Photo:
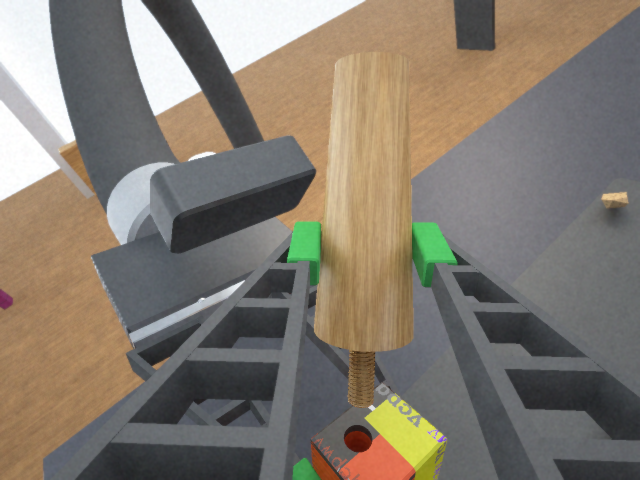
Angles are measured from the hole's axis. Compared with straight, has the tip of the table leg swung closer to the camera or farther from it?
closer
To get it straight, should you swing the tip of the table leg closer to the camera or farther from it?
farther
